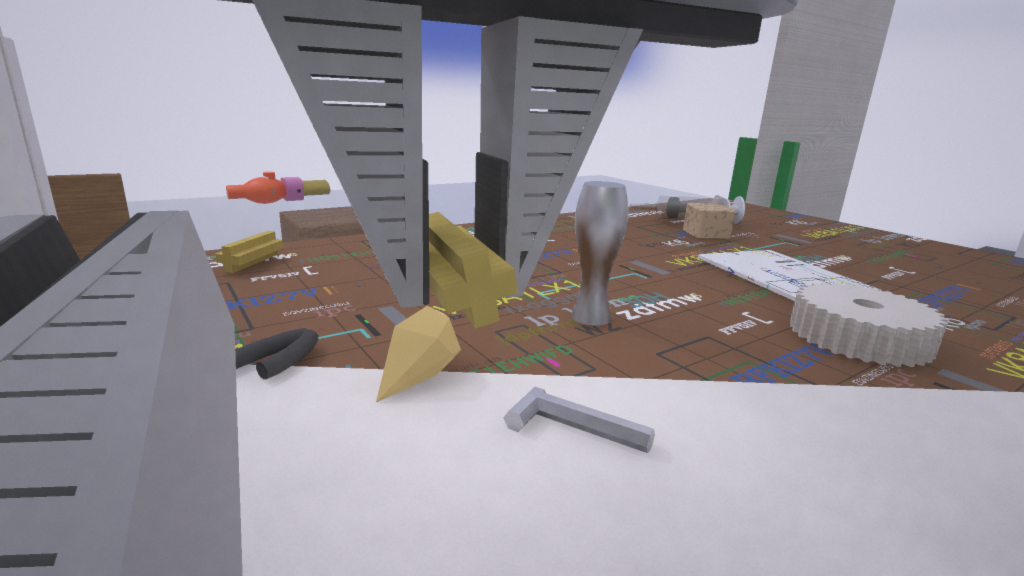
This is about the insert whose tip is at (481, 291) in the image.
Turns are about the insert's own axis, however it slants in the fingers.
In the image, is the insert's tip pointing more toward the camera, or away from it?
Toward
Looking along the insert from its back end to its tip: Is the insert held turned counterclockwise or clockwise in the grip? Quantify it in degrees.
Clockwise, 12°
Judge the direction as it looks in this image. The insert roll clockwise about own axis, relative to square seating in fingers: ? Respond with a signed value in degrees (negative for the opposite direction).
-12
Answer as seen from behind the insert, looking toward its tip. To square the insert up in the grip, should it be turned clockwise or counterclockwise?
Counterclockwise
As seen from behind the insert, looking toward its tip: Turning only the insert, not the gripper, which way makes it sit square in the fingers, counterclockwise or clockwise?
Counterclockwise
